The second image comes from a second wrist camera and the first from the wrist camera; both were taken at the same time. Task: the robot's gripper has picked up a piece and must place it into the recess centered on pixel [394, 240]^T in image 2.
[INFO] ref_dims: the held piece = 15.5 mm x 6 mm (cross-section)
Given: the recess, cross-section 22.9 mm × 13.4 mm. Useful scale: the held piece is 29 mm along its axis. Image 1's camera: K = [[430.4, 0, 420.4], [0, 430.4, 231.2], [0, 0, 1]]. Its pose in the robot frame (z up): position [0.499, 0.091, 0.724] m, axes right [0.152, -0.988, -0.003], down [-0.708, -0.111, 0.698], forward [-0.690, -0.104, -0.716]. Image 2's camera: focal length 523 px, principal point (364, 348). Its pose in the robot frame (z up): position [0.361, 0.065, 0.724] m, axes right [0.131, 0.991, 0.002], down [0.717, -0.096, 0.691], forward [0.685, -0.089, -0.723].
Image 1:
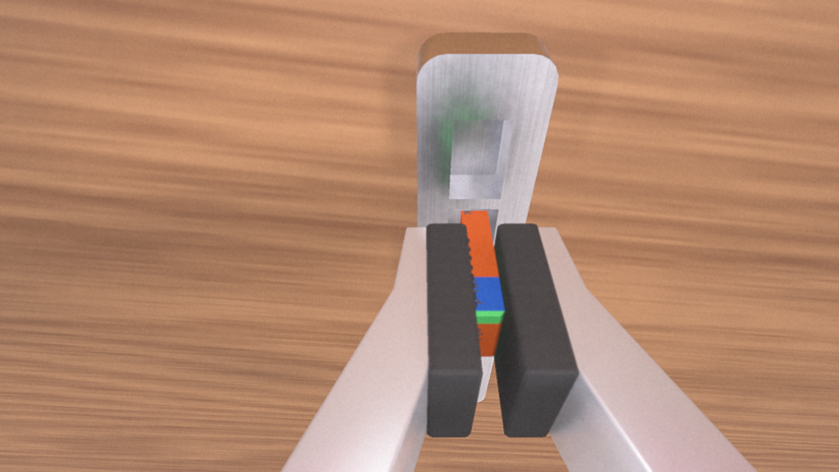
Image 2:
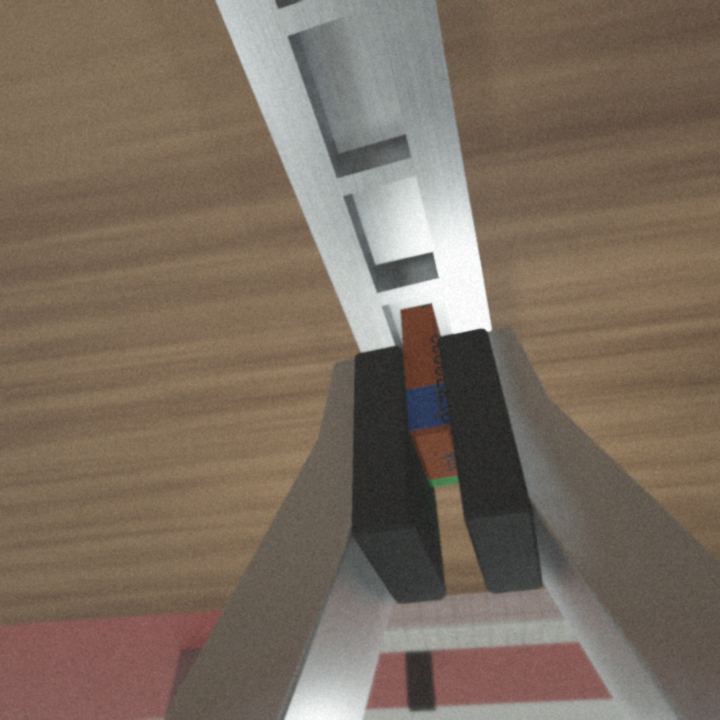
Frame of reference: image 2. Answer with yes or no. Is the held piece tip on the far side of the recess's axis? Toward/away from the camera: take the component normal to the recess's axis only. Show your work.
Image 2: leading end at (424, 333), recess at (394, 240)
Image 1: leading end at (471, 233), recess at (470, 239)
Let g be the gap along the axis, d the offset away from image 2's camera, and s the offset to the right in image 2
s ≈ 3.8 mm
In image 2 it looks 18.1 mm out along the axis: 0.53 g + 0.85 d - 0.03 s = 18.1
In image 1 it looks -1.5 mm out along the axis: 0.71 g - 0.67 d - 0.21 s = -1.5
Solving: g = 12.1 mm, d = 13.9 mm
So: Yes

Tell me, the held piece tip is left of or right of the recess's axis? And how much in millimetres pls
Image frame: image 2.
3.8 mm right

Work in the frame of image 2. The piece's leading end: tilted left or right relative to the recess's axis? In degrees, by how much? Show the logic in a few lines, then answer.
Leading end at (424, 333)
20 mm back along its center line: (434, 415)
If it were straight, that would be at (434, 415)
The difference has a component of 0.3 px left
At about 6.12 px/mm, that's 0.3 / 6.12 = 0.0 mm
Its back end leans asin(0.0 / 20) = 0° that way
So: 0 deg

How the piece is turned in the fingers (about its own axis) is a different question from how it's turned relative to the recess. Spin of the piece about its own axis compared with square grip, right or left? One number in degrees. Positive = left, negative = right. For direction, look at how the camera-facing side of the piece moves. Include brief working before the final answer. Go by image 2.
Across its leading end, its midline runs from (412, 335) to (436, 330)
Square in the fingers, that would run from (412, 335) to (436, 330)
So it's rolled about 0°
So: 0
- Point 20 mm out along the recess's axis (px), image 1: (476, 296)
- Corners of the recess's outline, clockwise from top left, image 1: (448, 209), (498, 209), (489, 266), (445, 266)
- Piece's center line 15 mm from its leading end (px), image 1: (477, 281)
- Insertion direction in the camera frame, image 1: [0.00, -0.70, 0.72]
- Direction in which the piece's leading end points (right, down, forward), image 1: [0.00, -0.69, 0.72]
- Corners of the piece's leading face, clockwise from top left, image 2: (404, 308), (429, 303), (443, 356), (420, 360)
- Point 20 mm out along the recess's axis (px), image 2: (399, 306)
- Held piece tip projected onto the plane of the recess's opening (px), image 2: (419, 294)
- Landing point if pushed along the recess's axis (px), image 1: (467, 200)
